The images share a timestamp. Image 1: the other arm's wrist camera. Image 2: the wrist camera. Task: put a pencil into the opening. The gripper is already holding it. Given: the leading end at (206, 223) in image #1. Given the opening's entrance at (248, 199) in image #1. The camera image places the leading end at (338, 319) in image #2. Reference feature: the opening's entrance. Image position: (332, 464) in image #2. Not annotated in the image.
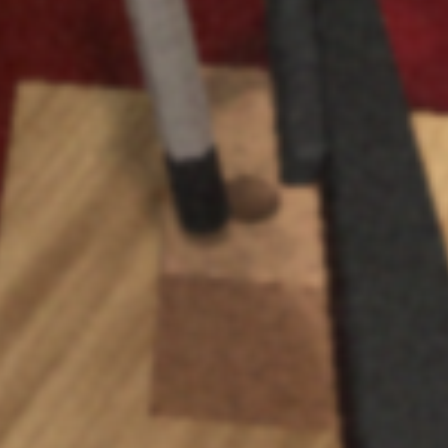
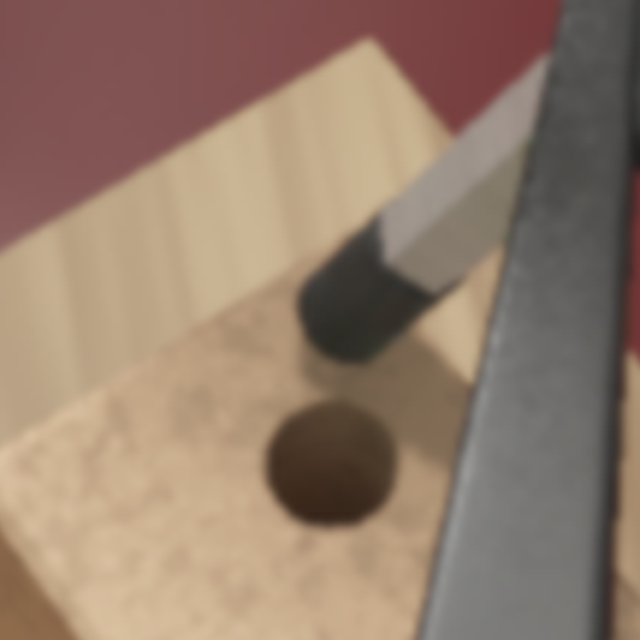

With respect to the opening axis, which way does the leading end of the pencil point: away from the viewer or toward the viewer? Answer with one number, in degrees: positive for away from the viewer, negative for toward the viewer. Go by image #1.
-11
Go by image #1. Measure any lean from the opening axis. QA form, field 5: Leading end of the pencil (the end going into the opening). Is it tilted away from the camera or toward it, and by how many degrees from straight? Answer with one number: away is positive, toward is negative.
-11°
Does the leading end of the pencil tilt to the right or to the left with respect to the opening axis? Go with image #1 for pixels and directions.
right
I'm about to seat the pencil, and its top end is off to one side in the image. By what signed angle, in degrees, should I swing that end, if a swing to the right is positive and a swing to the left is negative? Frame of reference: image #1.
15°
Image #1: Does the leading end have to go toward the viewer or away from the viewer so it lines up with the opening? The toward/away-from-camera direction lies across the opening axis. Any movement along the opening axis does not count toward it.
away
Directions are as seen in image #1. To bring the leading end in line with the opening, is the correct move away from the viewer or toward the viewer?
away
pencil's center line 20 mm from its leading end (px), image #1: (180, 111)
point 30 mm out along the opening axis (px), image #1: (265, 56)
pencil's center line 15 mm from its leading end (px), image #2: (432, 236)
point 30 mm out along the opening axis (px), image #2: (382, 282)
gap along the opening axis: 2.8 mm
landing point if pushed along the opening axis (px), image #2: (334, 335)
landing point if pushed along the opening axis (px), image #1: (205, 236)
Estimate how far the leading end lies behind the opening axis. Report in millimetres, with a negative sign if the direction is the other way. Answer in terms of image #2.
9.7
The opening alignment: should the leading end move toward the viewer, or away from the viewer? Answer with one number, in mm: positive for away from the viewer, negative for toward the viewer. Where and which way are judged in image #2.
-9.7
